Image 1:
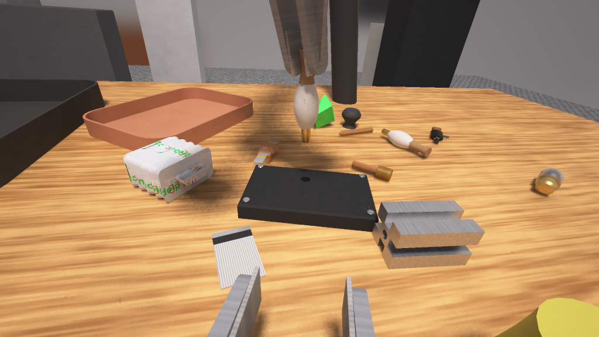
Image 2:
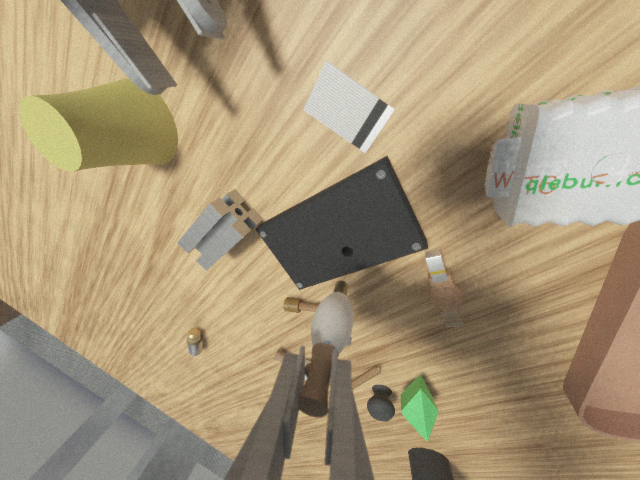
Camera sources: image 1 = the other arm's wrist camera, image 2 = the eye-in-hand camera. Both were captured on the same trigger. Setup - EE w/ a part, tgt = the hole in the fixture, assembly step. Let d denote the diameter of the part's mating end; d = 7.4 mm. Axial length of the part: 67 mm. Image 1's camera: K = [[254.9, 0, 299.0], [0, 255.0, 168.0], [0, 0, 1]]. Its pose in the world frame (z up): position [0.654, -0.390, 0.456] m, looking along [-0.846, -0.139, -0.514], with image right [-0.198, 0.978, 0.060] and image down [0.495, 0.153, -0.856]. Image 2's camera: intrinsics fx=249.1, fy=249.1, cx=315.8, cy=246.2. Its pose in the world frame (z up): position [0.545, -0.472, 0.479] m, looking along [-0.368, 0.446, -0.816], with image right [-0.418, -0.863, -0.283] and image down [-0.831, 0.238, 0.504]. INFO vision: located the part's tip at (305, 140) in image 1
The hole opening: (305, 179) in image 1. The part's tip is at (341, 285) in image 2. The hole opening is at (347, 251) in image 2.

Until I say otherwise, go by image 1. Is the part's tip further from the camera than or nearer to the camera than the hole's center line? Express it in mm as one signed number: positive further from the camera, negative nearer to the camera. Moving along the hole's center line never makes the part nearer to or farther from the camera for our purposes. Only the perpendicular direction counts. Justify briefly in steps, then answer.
Image 1: leading end at (305, 140), hole at (305, 179)
Image 2: leading end at (341, 285), hole at (347, 251)
Let g be the gap along the axis, d the offset away from image 1's camera, and s the offset to the right in image 1
s ≈ -2.5 mm
In image 1 it looks 30.3 mm out along the axis: 0.84 g + 0.55 d = 30.3
In image 2 it looks 3.4 mm across the axis (right is positive): 0.72 d - 0.69 s = 3.4
Solving: g = 34.5 mm, d = 2.3 mm
Answer: 2.3
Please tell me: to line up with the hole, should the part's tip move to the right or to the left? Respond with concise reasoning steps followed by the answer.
Leading end at (305, 140), hole at (305, 179)
Gap along the axis ≈ 34.7 mm
Pushed straight in, it lands at (302, 177)
Its miss has a component of 2.9 px to the left
Scale that way ≈ 1.16 px/mm
Offset = 2.9 / 1.16 = 2.5 mm
Answer: Right
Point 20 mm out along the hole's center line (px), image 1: (307, 158)
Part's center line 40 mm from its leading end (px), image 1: (306, 90)
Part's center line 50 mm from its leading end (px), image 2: (322, 363)
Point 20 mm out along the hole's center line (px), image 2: (341, 268)
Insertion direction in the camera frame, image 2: [0.28, -0.50, 0.82]
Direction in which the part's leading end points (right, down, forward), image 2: [0.24, -0.48, 0.84]
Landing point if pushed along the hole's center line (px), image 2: (352, 253)
